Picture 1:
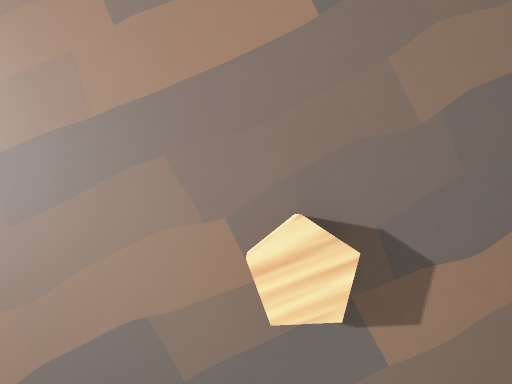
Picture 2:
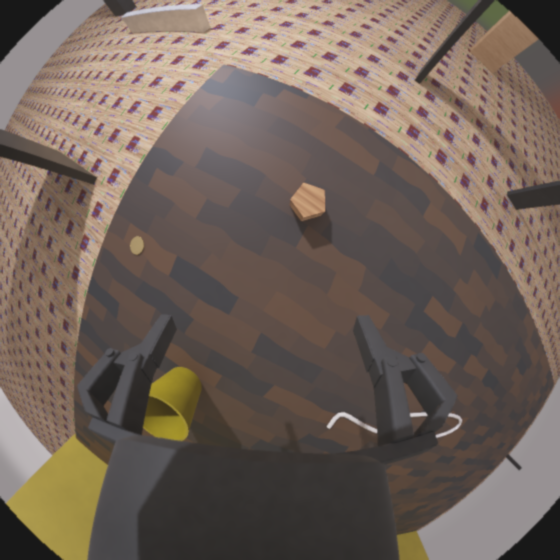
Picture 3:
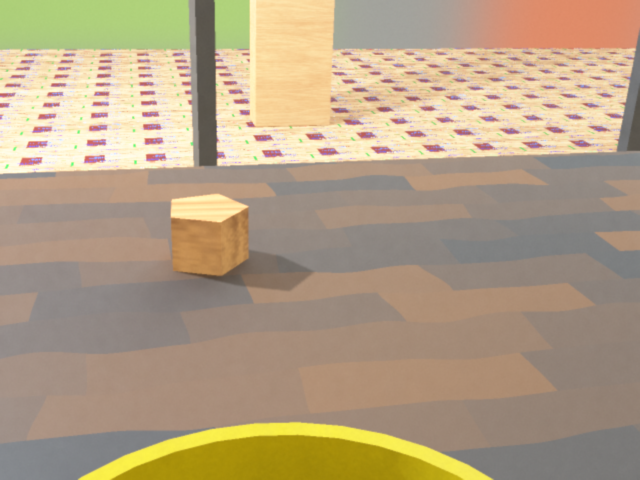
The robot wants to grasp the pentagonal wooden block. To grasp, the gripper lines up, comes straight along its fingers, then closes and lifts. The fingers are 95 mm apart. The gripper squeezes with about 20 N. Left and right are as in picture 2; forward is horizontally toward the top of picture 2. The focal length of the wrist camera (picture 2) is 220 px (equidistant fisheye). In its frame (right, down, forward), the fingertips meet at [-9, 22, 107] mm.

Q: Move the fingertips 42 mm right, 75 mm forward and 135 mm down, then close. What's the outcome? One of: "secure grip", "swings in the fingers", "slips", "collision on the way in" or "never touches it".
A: slips

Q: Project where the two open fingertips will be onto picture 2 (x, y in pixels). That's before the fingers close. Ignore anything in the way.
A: [267, 217] and [352, 219]

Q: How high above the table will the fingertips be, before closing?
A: 16 mm

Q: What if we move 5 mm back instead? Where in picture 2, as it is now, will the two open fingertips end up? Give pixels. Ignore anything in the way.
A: [175, 330] and [353, 331]

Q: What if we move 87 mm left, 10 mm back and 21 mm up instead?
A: [59, 334] and [172, 356]

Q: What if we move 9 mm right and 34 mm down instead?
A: [208, 308] and [351, 307]

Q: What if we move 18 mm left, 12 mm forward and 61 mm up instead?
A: [57, 333] and [367, 358]

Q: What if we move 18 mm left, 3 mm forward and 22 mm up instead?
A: [123, 326] and [331, 334]

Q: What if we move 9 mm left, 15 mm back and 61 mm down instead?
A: [200, 317] and [317, 318]

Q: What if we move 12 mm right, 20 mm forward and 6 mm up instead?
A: [187, 287] and [384, 285]

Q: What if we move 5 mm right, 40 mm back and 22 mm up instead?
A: [178, 409] and [367, 411]
